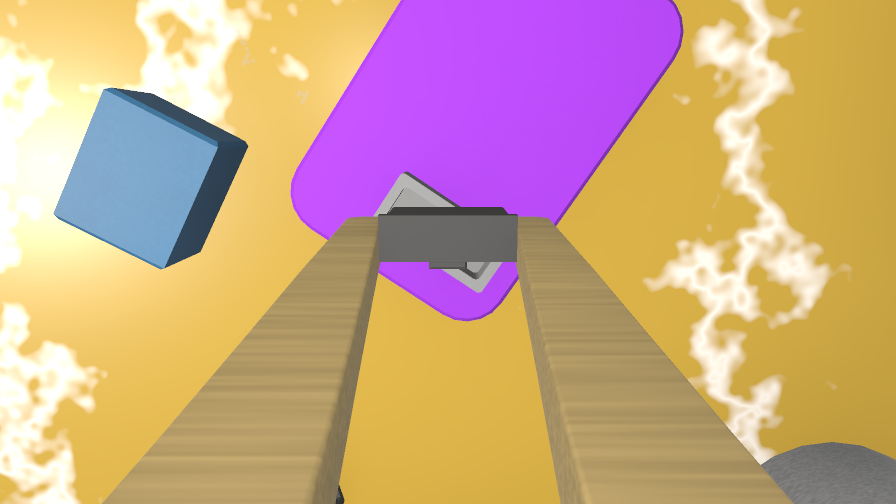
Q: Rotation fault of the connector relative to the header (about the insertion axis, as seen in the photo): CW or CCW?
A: CCW
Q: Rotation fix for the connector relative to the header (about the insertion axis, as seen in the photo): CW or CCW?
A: CW
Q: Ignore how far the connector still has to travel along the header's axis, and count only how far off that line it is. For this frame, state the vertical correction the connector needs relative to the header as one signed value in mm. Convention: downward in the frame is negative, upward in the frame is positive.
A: -2 mm
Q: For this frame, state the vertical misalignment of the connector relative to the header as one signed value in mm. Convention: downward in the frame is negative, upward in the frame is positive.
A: +2 mm
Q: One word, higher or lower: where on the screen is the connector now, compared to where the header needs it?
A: higher
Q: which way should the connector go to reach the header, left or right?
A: left
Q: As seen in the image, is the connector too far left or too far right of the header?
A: Too far right
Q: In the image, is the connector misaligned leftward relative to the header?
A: No
